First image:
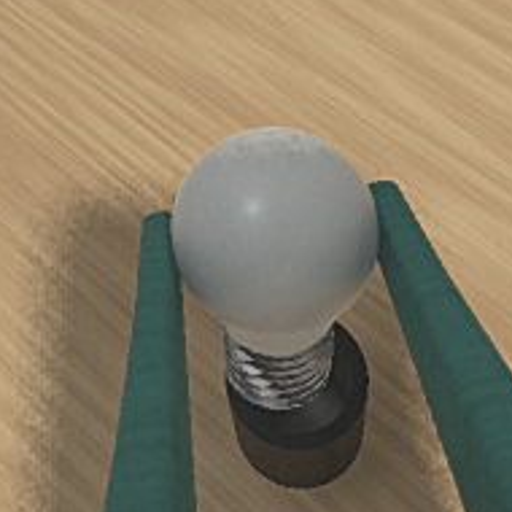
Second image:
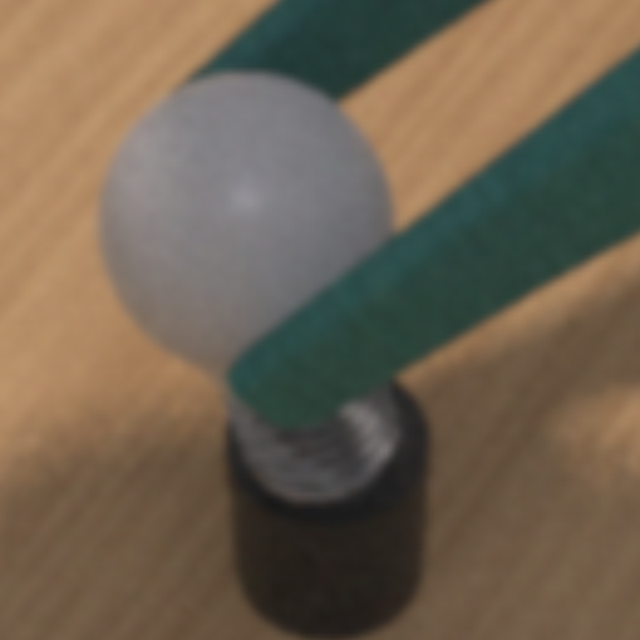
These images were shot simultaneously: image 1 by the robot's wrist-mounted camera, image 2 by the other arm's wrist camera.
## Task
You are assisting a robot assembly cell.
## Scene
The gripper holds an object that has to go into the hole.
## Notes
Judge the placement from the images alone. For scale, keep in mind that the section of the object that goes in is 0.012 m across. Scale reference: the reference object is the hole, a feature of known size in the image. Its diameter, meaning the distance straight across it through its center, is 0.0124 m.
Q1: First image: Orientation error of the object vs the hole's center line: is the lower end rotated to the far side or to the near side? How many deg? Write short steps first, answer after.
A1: Lower end at (277, 362)
30 mm back along its center line: (273, 196)
If it were straight, that would be at (267, 250)
The difference has a component of 56.3 px to the far side
At about 10.11 px/mm, that's 56.3 / 10.11 = 5.6 mm
Its back end leans asin(5.6 / 30) = 11° that way, so its lower end points to the near side
Answer: near side, 11 degrees

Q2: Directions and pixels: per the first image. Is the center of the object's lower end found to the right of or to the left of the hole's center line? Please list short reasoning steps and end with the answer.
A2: Lower end at (277, 362), hole at (296, 376)
Gap along the axis ≈ 2.9 mm
Pushed straight in, it lands at (278, 371)
Its miss has a component of 16.9 px left
Scale that way ≈ 8.94 px/mm
Offset = 16.9 / 8.94 = 1.9 mm
Answer: left

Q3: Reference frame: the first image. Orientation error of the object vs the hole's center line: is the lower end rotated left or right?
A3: left
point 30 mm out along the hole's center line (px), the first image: (290, 270)
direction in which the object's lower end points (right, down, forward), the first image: [0.10, 0.71, 0.69]
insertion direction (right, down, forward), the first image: [0.13, 0.57, 0.81]
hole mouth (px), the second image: (327, 439)
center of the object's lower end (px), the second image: (322, 438)
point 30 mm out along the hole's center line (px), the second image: (321, 172)
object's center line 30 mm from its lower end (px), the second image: (228, 173)
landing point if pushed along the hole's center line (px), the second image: (323, 460)

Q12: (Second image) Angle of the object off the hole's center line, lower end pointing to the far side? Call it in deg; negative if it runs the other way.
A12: 0
